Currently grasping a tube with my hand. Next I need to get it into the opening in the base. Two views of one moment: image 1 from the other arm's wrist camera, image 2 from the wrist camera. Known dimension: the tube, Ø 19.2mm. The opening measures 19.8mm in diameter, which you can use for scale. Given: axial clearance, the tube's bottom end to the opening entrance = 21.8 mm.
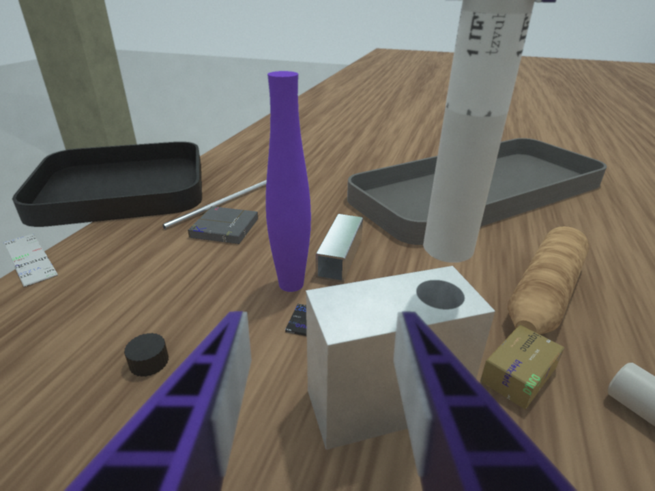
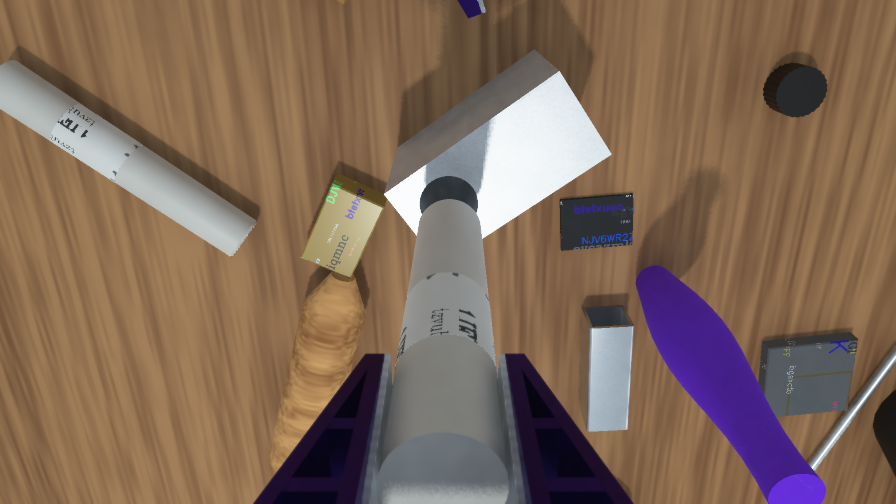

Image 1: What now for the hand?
It's lined up and straight, so push it straight in.
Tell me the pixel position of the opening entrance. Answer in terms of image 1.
(440, 293)
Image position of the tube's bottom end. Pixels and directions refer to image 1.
(447, 249)
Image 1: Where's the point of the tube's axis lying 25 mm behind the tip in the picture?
(459, 192)
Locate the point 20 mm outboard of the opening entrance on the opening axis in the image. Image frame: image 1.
(447, 253)
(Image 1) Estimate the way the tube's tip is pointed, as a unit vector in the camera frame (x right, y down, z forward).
[-0.01, 0.84, 0.55]
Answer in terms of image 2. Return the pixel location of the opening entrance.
(448, 204)
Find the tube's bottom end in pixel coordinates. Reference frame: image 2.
(449, 228)
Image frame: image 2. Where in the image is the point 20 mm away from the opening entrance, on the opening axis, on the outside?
(448, 225)
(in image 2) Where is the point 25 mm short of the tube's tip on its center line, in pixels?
(448, 259)
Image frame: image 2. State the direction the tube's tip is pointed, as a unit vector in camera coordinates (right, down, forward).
[0.01, -0.37, 0.93]
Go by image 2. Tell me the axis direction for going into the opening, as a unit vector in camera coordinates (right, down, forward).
[0.00, -0.40, 0.92]
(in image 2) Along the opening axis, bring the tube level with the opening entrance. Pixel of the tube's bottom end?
(449, 204)
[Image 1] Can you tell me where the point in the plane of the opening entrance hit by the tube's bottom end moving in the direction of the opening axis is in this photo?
(439, 293)
